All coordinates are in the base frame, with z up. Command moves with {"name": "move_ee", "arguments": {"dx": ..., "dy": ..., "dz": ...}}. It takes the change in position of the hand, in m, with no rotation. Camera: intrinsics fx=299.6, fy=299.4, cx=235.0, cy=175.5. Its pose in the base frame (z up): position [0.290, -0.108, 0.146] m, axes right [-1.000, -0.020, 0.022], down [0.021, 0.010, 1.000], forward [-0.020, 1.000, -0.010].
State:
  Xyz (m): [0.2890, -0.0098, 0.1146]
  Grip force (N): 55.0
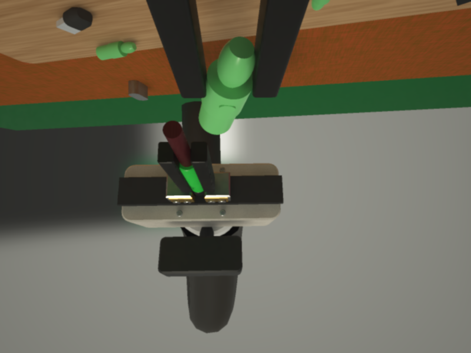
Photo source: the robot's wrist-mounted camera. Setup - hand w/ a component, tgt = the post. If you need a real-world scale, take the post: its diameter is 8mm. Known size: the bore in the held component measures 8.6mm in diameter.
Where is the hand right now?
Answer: [0.2890, -0.0098, 0.1146]

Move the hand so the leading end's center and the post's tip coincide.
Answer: {"name": "move_ee", "arguments": {"dx": 0.0179, "dy": 0.0007, "dz": 0.0038}}
